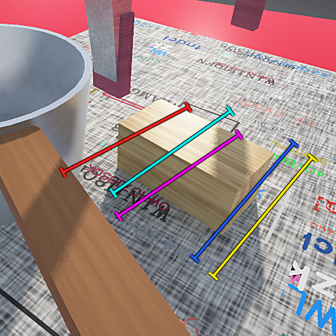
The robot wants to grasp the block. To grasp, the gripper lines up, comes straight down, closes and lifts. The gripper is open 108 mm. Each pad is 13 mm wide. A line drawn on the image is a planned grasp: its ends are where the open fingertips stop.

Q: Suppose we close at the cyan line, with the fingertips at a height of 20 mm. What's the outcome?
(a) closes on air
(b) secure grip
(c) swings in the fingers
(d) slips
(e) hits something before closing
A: b
